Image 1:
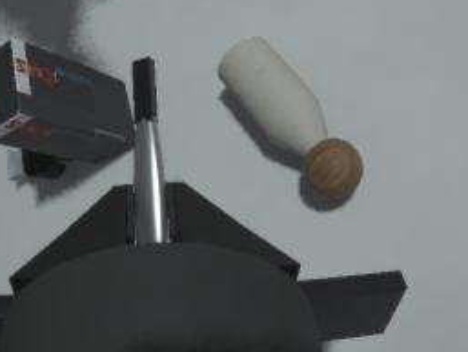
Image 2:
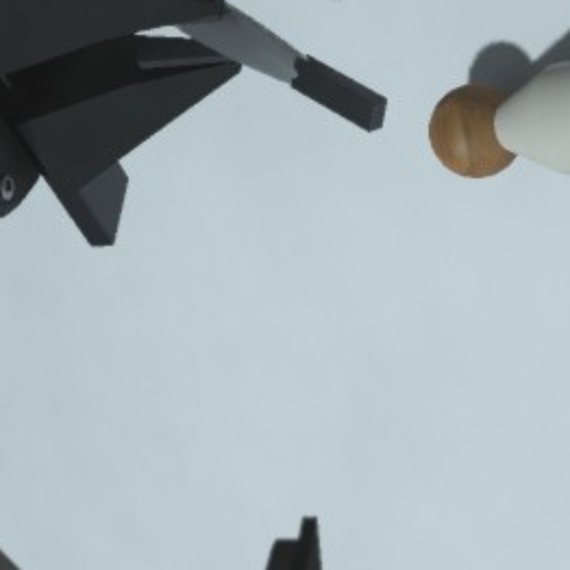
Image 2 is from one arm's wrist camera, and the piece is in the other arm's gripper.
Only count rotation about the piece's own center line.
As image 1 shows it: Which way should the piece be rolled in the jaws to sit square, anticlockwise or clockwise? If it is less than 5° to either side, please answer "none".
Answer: clockwise

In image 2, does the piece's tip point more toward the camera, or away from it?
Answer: toward

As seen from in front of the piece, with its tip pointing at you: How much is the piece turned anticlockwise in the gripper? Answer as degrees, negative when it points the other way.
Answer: -32

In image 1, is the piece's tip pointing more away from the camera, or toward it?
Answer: away
